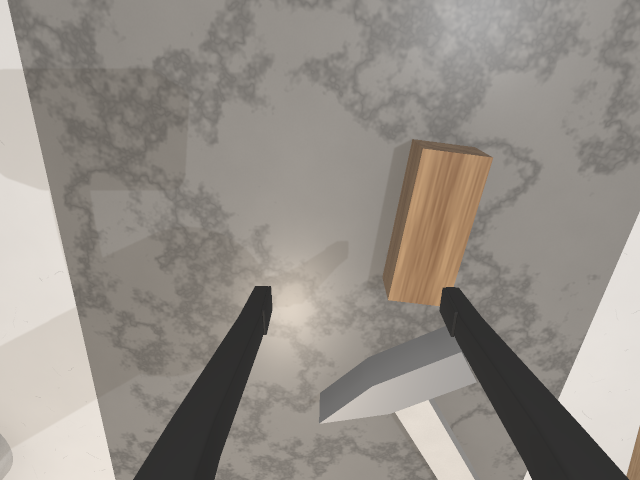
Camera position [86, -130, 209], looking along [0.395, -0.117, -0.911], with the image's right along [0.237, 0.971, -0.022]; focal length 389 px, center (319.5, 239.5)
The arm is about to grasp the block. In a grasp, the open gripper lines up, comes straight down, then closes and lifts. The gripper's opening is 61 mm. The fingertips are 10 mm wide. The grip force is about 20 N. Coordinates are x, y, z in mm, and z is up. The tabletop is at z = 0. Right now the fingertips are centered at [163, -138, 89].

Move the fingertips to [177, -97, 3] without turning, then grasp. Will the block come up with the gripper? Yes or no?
Yes

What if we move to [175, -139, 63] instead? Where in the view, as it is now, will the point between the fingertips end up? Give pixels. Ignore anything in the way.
[355, 288]

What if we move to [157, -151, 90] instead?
[315, 292]

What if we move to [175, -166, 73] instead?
[294, 313]
